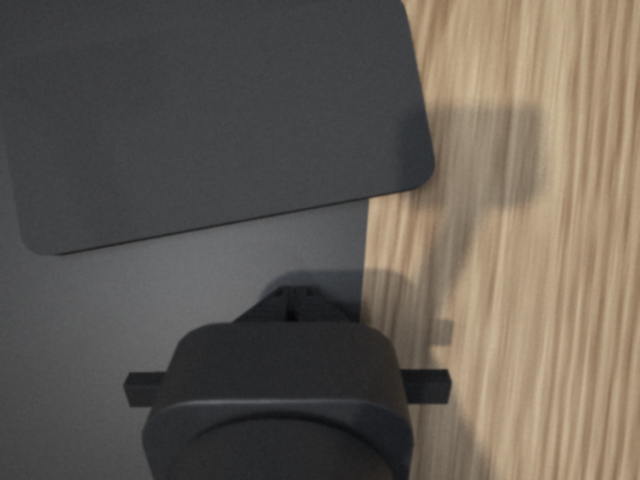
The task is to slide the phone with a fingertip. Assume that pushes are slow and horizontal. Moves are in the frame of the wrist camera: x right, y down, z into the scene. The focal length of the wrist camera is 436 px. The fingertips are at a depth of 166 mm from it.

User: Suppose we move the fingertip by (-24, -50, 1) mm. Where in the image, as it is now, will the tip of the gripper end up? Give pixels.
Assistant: (234, 161)

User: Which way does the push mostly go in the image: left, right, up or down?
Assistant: up

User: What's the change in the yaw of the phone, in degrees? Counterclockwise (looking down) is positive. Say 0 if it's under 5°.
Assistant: 0
